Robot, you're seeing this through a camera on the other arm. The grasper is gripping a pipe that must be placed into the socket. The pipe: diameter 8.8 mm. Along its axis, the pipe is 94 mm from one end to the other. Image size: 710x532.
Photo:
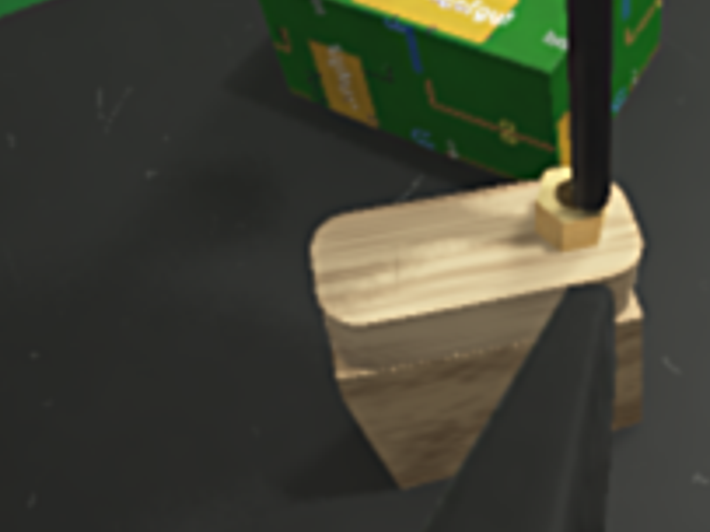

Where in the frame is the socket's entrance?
(573, 193)
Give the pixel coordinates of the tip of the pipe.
(591, 196)
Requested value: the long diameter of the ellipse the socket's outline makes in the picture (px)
40 px
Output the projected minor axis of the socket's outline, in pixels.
31 px
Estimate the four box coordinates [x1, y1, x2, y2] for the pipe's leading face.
[571, 181, 611, 212]
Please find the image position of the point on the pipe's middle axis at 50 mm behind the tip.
(589, 18)
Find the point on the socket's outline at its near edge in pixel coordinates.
(571, 209)
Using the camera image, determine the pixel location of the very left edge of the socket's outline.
(553, 190)
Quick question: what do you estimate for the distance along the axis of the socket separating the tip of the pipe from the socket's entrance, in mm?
2.4 mm
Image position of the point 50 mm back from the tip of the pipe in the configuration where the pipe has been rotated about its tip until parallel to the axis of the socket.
(615, 22)
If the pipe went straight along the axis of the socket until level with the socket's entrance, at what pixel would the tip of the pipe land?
(590, 203)
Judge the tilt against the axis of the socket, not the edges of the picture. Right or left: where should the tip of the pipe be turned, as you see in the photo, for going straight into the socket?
left
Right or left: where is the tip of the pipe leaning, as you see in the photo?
right
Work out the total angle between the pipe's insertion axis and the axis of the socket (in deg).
5°
